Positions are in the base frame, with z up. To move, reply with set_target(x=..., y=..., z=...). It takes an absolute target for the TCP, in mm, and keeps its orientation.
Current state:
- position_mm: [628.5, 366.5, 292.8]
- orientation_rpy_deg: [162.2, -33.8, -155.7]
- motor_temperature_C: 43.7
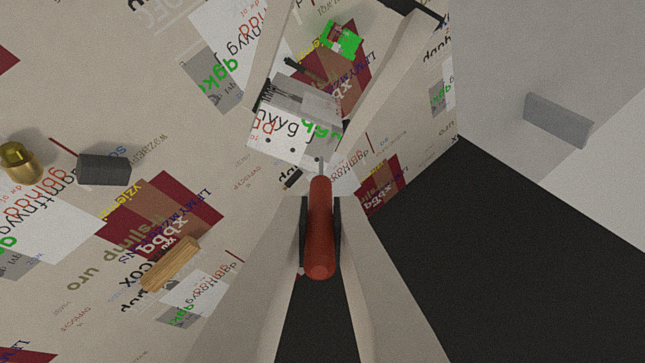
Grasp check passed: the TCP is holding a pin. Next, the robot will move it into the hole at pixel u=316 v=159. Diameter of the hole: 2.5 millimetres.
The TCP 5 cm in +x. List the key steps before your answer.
Now at [628.5, 366.5, 292.8]
Move by [50.0, 0.0, 0.0]
x: 628.5 + 50.0 = 678.5
y: 366.5 + 0.0 = 366.5
z: 292.8 + 0.0 = 292.8
So: set_target(x=678.5, y=366.5, z=292.8)
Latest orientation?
[162.2, -33.8, -155.7]
